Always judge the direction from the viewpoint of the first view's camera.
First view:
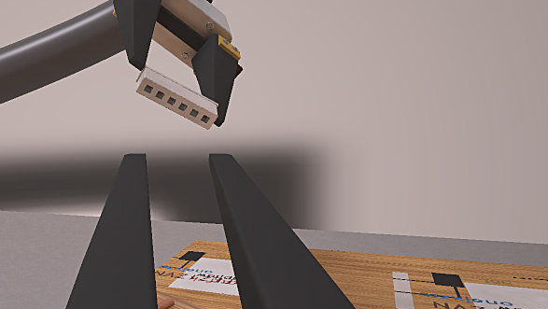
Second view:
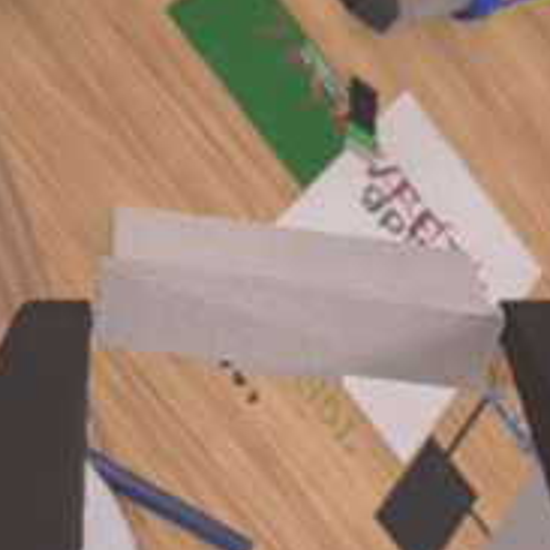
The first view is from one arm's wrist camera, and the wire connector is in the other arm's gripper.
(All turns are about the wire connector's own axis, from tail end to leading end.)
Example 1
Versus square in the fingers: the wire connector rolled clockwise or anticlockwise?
anticlockwise
